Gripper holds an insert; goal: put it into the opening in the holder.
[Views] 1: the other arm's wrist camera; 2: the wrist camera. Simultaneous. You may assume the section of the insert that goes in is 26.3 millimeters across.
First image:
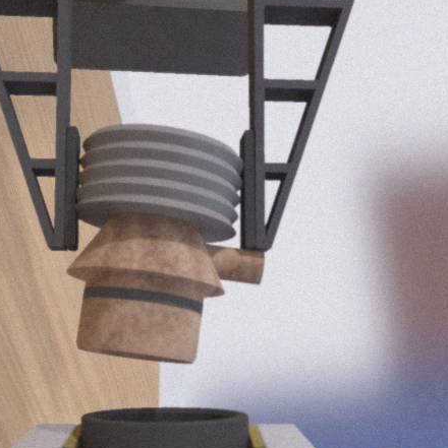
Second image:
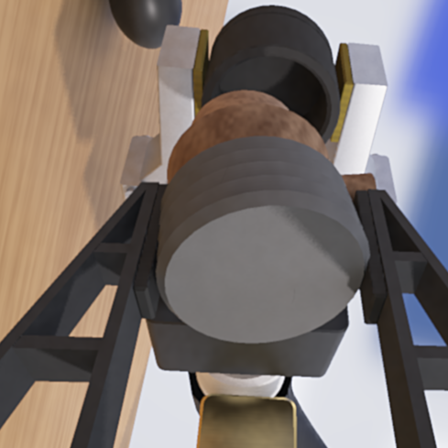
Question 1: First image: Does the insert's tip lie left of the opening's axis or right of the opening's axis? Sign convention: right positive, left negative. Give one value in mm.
-6
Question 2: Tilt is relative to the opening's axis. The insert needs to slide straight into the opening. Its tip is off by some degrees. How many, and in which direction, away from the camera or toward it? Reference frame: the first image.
4.5 degrees, toward the camera.
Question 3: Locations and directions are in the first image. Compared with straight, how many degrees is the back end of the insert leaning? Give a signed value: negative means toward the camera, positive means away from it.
+4.5°
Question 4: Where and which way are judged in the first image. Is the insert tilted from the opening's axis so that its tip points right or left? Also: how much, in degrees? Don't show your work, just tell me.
7.5° left
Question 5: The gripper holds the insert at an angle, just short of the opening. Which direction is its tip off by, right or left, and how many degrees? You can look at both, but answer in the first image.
Left, 7.5 degrees
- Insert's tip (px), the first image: (135, 356)
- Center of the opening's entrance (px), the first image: (165, 414)
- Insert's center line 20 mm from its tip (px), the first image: (148, 266)
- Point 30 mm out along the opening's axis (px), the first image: (165, 275)
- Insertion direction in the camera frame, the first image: [0.00, 0.99, -0.11]
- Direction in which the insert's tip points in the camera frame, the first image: [-0.12, 0.97, -0.19]
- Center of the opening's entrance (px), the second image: (270, 112)
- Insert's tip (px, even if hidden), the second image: (243, 139)
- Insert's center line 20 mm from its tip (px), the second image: (251, 189)
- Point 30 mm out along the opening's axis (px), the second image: (269, 189)
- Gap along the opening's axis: 12 mm
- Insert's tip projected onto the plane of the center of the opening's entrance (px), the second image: (245, 111)
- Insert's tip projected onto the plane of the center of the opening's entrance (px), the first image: (135, 414)
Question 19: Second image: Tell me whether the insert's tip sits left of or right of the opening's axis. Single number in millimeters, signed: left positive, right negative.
6
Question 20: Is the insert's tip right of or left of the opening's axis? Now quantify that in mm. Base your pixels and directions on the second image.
6 mm left
